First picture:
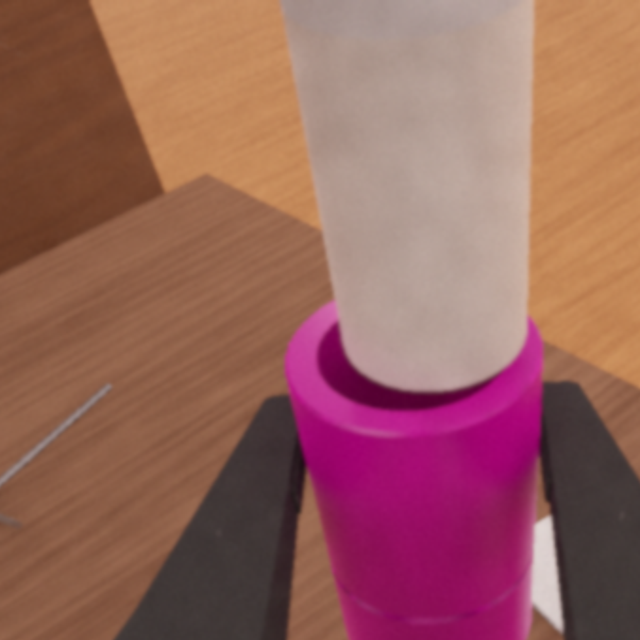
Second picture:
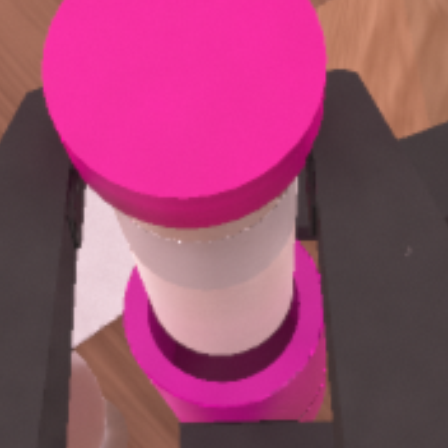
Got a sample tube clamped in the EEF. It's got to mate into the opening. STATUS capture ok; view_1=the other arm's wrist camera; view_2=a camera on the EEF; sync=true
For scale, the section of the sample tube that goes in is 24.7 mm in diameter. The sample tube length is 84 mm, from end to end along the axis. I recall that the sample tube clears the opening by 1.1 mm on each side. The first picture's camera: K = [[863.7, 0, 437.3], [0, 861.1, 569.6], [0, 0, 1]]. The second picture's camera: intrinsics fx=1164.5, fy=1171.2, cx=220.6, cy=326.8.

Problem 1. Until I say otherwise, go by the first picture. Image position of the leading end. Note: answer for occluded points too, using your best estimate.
(435, 335)
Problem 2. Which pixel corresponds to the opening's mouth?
(413, 348)
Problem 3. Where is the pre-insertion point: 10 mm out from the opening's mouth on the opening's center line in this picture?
(406, 283)
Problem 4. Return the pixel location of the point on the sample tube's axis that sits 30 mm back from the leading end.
(416, 107)
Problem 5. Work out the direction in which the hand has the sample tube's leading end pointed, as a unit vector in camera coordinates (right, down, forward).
[0.06, 0.60, 0.79]
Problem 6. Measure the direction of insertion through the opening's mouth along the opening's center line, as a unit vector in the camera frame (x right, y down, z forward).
[0.06, 0.64, 0.77]
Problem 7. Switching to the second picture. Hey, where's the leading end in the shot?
(221, 286)
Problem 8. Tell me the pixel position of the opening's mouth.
(222, 306)
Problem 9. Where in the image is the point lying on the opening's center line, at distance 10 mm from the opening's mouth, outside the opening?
(217, 290)
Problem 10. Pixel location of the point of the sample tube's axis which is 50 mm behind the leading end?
(203, 182)
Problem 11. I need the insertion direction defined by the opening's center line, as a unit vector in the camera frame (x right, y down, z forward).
[0.09, 0.25, 0.96]
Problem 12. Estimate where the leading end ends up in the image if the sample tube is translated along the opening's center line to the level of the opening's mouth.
(222, 289)
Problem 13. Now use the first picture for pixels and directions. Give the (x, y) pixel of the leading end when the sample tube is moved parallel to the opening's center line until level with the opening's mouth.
(435, 346)
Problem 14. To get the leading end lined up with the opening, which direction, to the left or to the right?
Left
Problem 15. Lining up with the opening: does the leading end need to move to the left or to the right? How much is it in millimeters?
Left, 3.1 mm
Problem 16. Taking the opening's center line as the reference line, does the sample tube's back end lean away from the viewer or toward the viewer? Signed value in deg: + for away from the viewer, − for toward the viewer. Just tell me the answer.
-2.5
